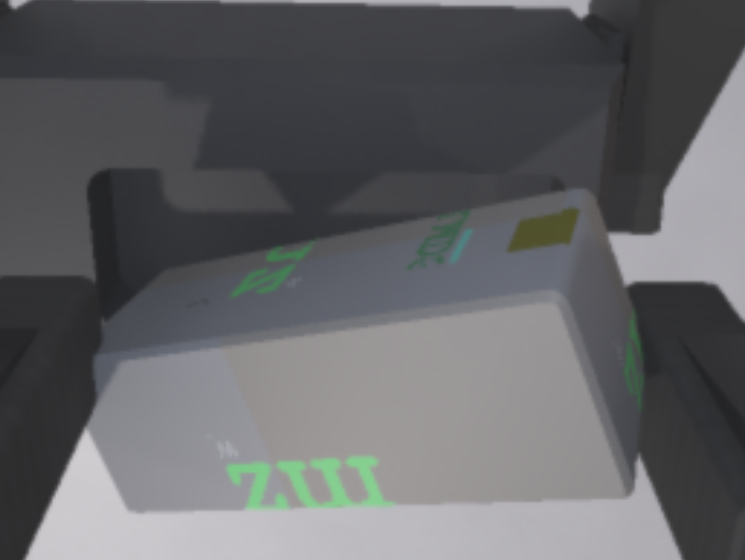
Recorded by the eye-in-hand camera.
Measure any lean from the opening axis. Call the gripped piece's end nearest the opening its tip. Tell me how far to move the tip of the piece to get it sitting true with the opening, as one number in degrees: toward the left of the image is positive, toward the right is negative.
21.1°
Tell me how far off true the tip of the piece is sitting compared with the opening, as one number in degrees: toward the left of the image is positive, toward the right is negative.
-21.1°
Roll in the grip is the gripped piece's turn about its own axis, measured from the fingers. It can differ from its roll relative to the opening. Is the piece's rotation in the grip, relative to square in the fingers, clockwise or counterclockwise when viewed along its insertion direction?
Counterclockwise
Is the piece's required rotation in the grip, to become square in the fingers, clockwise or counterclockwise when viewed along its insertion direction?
Clockwise
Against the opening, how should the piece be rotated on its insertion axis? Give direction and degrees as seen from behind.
Clockwise 23.4°
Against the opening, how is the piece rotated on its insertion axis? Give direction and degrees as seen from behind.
Anticlockwise 23.4°
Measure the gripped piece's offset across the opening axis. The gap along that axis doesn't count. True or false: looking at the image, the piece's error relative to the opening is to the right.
True
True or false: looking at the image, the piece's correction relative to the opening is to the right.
False
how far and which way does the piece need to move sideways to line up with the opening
6.6 mm left
